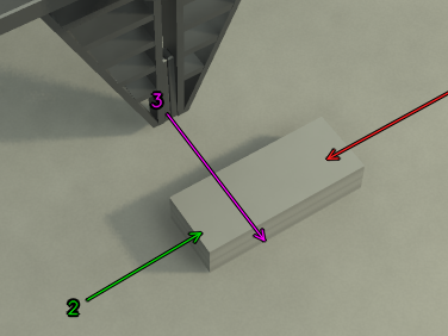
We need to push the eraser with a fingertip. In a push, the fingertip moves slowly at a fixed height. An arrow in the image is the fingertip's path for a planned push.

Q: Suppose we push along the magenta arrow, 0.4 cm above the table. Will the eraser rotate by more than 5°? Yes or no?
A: Yes
